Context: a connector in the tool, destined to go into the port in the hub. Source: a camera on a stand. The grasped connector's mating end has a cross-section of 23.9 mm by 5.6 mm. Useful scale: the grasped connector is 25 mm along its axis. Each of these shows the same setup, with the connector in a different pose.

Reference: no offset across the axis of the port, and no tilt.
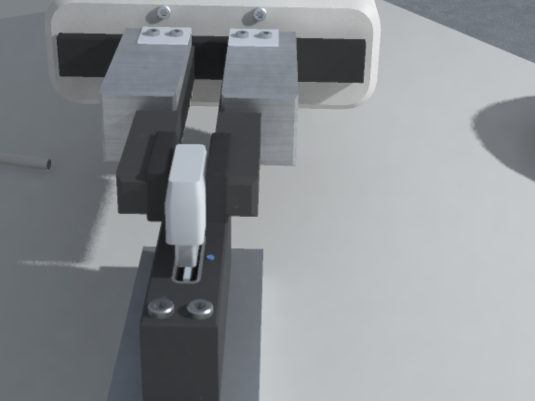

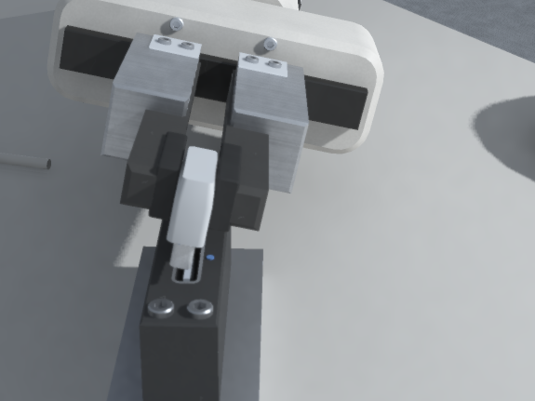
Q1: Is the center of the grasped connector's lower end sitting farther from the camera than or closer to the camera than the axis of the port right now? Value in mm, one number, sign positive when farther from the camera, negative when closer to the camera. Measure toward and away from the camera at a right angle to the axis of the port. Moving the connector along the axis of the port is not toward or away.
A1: -4

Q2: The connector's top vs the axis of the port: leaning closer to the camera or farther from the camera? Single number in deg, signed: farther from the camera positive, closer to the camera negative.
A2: 3

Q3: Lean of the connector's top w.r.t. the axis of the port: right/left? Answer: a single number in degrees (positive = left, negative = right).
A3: -11

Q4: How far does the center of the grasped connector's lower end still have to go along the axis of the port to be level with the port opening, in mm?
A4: 5 mm
